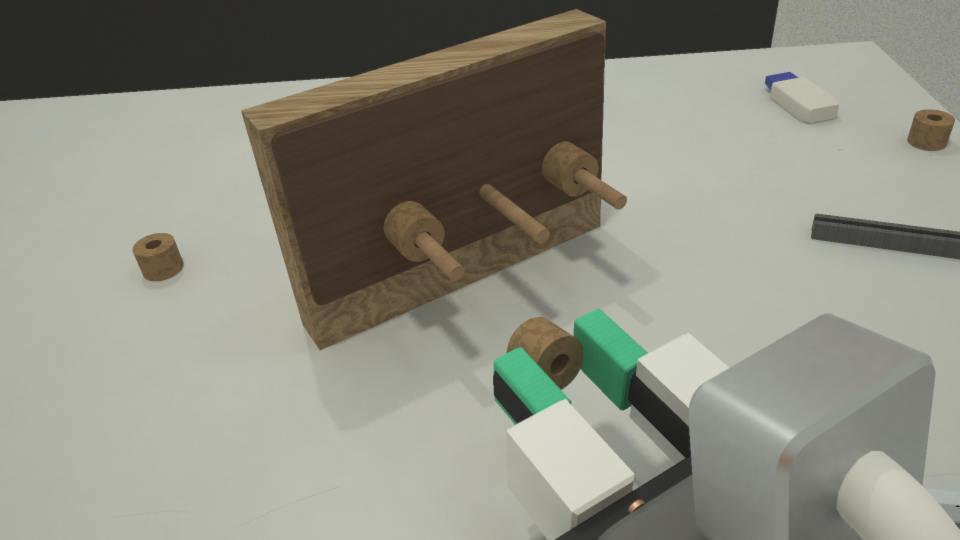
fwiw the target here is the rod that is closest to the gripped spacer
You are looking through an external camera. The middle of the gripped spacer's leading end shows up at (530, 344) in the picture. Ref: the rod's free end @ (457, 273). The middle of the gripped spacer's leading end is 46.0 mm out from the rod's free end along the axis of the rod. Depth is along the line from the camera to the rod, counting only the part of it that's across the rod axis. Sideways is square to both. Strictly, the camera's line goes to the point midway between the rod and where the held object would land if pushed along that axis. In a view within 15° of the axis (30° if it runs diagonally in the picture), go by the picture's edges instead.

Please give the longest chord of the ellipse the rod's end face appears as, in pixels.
17 px
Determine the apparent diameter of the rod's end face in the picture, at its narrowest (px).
12 px
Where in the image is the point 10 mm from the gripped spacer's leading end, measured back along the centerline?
(550, 357)
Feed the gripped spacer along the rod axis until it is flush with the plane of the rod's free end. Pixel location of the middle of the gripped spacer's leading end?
(457, 272)
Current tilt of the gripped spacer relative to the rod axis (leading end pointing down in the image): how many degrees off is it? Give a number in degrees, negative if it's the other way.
7
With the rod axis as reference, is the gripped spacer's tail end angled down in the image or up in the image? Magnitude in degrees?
Up, 7°
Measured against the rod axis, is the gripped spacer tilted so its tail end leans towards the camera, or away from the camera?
Towards
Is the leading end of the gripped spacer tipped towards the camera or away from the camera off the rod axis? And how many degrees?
Away, 5°
